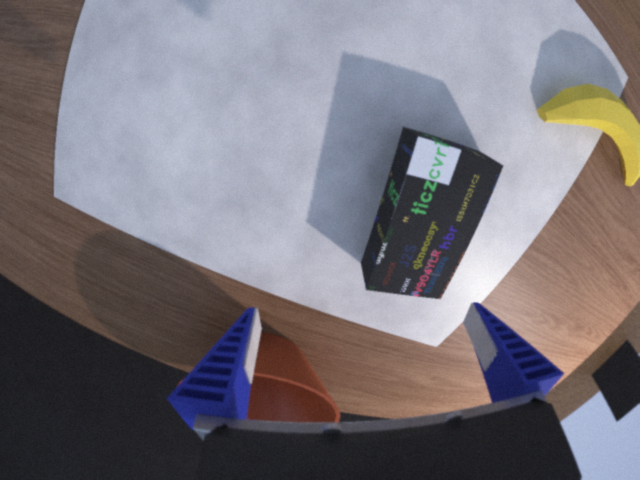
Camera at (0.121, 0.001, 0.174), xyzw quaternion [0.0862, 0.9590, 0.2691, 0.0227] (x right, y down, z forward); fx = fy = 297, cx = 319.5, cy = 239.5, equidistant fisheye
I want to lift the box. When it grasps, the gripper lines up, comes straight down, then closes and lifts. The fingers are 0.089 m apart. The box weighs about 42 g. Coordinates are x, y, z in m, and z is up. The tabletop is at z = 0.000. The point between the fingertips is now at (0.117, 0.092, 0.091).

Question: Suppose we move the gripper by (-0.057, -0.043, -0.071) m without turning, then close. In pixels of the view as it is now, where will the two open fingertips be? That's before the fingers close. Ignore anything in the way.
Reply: (365, 144) and (506, 156)

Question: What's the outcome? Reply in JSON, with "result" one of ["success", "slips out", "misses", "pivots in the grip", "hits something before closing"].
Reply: {"result": "success"}

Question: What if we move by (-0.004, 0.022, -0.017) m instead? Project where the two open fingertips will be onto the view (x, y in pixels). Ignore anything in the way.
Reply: (285, 323) and (455, 317)

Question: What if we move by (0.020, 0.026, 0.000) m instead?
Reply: (236, 357) and (419, 355)

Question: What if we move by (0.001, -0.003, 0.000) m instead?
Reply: (255, 313) and (465, 308)

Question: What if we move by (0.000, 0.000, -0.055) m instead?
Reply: (275, 245) and (430, 245)
